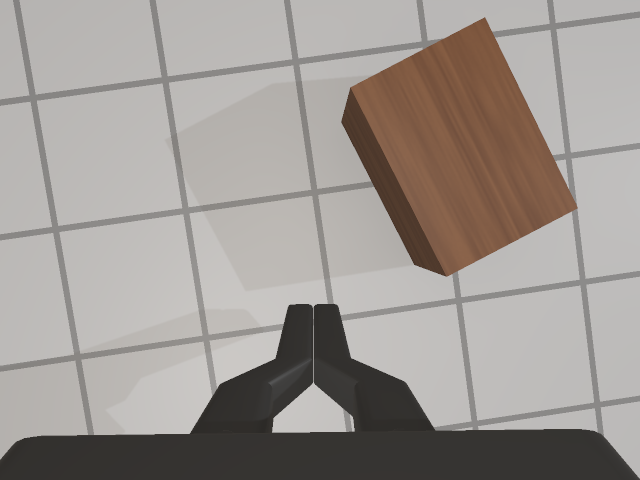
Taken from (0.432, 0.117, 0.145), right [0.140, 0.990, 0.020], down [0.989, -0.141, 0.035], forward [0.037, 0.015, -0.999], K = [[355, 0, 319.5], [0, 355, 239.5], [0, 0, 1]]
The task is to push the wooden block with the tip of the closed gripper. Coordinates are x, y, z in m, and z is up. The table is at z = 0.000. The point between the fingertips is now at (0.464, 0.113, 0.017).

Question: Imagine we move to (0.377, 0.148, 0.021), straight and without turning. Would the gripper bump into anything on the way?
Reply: Yes

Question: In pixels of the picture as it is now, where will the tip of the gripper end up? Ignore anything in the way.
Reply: (379, 56)

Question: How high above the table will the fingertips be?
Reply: 0.021 m
